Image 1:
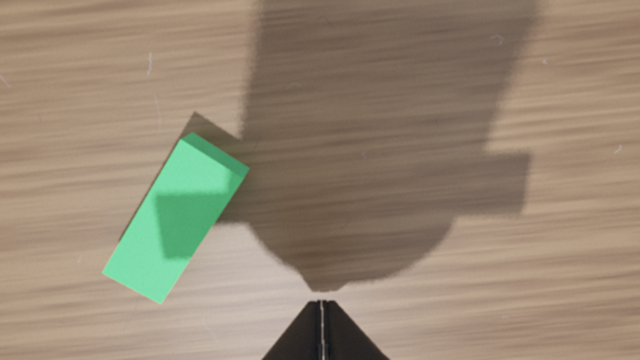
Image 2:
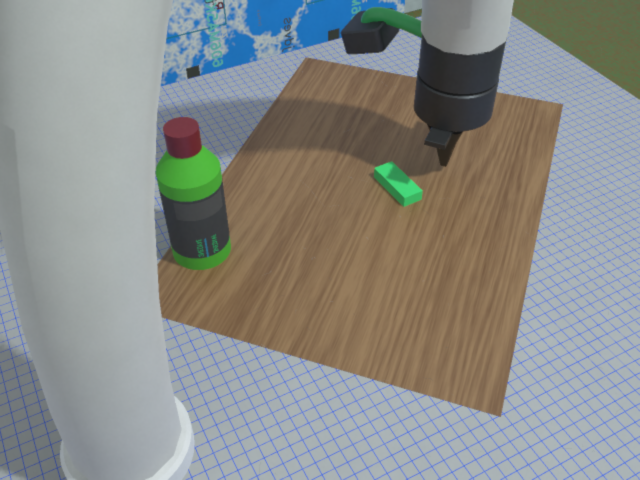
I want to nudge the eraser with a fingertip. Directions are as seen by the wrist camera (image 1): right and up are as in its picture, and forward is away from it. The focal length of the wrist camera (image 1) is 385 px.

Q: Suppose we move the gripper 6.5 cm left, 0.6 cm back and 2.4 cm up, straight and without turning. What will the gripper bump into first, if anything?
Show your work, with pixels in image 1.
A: Path of the gripper's tip: [321, 306] to [129, 241]
Height above the table: 0.7 cm to 0.5 cm
After 4.1 cm, a finger hits the eraser at [183, 268].
Answer: The eraser
